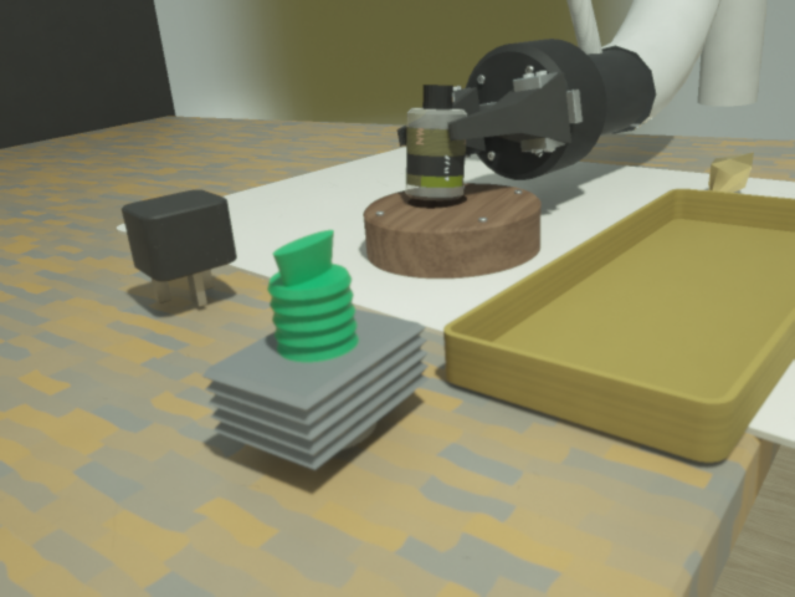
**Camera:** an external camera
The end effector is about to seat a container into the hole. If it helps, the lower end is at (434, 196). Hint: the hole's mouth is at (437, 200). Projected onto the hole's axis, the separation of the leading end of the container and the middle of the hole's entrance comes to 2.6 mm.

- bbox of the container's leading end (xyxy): [409, 193, 459, 200]
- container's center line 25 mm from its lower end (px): (435, 148)
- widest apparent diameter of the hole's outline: 60 px
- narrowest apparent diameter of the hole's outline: 15 px
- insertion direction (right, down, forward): [0.08, 0.92, 0.38]
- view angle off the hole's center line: 75.5°
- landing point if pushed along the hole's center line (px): (434, 201)
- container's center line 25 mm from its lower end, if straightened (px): (431, 149)
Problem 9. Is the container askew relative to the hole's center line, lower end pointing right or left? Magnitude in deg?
5.6° left
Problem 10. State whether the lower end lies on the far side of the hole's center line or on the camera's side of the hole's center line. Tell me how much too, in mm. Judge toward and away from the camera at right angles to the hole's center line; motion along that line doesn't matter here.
Can't tell exactly from this view: probably between 9.0 mm to the camera's side and 2.0 mm to the far side. A closer look or another angle would help.
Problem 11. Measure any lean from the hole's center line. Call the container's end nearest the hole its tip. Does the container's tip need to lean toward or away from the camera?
It needs to lean away from the camera.
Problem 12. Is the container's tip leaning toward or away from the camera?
It's leaning toward the camera.
